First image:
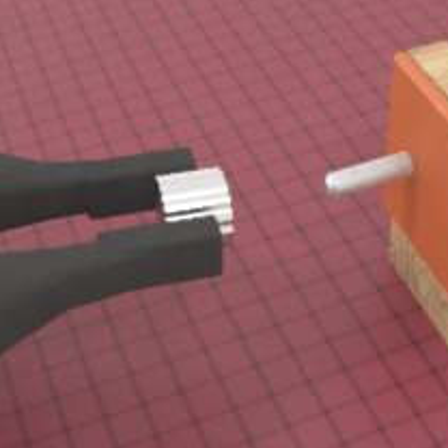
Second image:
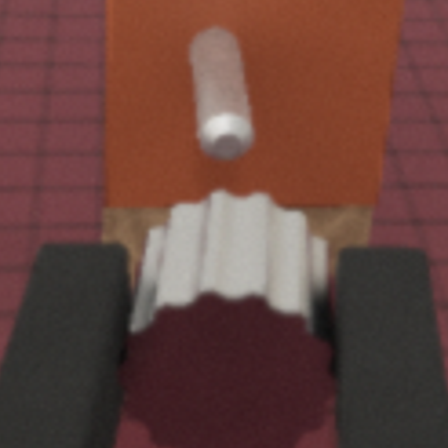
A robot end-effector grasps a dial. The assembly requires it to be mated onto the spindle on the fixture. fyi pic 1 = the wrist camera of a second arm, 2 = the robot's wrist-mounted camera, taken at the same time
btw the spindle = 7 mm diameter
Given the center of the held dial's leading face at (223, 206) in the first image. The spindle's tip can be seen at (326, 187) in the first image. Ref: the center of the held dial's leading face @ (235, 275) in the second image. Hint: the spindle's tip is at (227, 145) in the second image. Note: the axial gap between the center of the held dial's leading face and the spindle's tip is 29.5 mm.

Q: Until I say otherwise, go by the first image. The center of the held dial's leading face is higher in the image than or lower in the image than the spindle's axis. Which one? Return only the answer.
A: Higher

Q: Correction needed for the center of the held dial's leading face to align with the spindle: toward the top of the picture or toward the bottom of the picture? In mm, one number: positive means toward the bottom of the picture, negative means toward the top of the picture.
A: +3.0
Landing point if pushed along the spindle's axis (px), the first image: (324, 176)
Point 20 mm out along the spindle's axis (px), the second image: (240, 241)

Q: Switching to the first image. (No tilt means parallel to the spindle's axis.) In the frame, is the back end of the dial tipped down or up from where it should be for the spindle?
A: up

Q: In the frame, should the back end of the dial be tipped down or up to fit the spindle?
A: down
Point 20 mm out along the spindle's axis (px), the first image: (259, 207)
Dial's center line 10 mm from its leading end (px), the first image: (187, 212)
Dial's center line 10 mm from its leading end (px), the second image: (230, 335)

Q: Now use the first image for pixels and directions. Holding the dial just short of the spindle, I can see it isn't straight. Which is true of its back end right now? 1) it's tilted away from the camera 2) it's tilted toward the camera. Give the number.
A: 1

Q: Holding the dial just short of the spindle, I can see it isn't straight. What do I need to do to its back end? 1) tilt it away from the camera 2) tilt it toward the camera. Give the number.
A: 2
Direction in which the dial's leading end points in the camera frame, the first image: [0.96, -0.16, 0.22]
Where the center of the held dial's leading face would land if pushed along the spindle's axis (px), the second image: (217, 126)

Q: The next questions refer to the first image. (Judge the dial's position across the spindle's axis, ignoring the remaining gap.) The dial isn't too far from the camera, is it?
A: No, it isn't.
